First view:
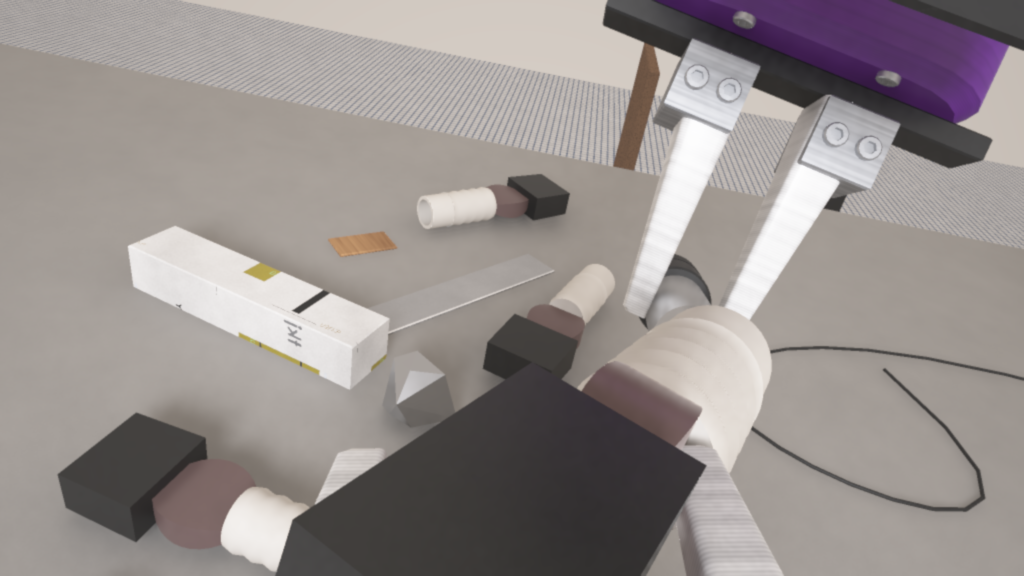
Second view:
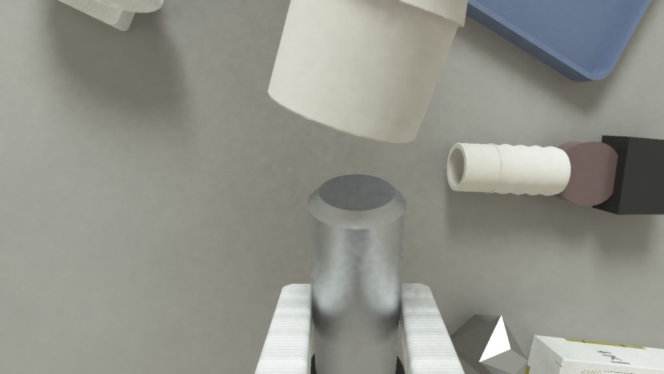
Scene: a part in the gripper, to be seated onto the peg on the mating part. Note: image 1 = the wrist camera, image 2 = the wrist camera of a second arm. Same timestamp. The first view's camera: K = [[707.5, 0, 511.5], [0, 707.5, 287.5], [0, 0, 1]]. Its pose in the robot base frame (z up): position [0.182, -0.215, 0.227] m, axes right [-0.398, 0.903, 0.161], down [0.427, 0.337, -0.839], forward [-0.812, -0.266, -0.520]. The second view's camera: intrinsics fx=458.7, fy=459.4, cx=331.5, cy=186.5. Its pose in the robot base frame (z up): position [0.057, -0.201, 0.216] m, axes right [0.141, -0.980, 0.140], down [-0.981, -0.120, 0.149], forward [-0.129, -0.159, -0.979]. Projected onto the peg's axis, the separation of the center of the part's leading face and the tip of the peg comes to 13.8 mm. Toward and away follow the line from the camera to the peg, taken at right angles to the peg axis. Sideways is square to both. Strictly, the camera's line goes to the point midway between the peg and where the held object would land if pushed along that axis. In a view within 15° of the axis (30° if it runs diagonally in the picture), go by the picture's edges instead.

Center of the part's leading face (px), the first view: (711, 360)
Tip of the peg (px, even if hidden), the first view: (690, 344)
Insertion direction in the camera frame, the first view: [0.14, -0.19, 0.97]
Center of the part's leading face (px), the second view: (342, 113)
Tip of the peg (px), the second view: (356, 191)
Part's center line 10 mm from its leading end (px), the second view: (363, 45)
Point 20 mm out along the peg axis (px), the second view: (357, 68)
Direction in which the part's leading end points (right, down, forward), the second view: [-0.29, 0.89, 0.34]
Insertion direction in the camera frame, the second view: [0.02, 0.88, 0.47]
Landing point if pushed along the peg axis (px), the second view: (343, 195)
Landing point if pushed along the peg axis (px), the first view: (702, 342)
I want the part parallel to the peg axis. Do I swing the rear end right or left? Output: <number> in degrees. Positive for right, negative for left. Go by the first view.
17.2
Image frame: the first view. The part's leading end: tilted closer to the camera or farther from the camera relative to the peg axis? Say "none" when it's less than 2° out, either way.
Farther
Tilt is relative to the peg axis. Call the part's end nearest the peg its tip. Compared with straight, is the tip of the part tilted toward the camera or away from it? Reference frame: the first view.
The tip is tilted 9.0° away from the camera.
